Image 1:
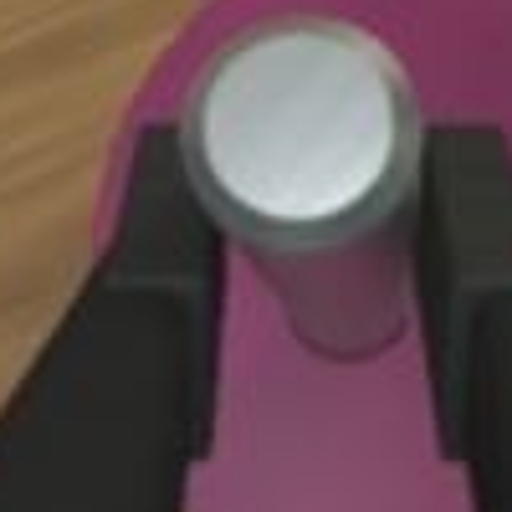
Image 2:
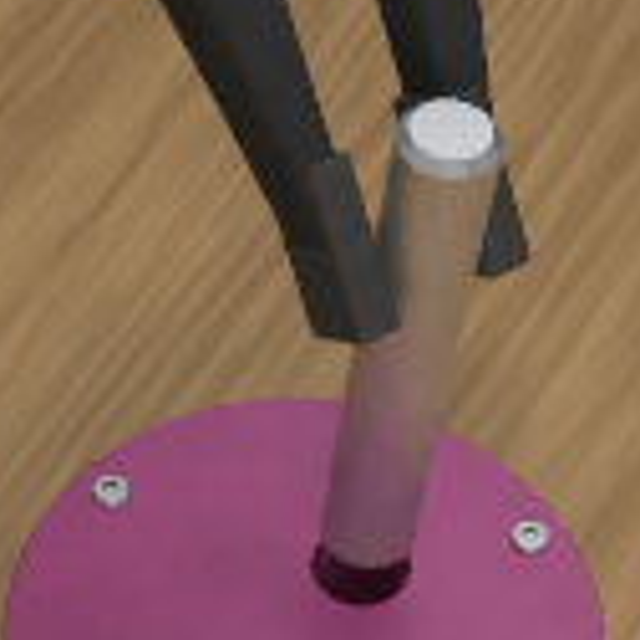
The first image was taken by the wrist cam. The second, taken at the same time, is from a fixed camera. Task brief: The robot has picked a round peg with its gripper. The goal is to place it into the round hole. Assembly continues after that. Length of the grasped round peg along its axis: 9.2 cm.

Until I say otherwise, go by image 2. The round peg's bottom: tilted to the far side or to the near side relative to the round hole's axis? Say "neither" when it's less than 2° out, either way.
Near side

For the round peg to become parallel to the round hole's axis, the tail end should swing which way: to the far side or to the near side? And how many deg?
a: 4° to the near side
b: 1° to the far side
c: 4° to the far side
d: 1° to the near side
a

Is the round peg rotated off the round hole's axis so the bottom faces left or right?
Left

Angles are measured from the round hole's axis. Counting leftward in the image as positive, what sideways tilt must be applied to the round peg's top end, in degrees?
3°
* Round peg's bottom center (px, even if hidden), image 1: [350, 290]
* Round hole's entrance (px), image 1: [347, 300]
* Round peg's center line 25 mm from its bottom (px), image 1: [342, 264]
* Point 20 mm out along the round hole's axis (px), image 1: [354, 279]
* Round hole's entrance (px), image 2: [360, 565]
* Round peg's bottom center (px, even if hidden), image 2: [365, 537]
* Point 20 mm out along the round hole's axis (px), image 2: [370, 493]
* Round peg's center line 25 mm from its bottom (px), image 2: [386, 438]
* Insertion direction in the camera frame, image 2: [0.03, 0.47, 0.88]
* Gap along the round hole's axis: 8.3 mm
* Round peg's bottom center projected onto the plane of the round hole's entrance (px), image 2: [361, 566]
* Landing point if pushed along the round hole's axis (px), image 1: [347, 298]
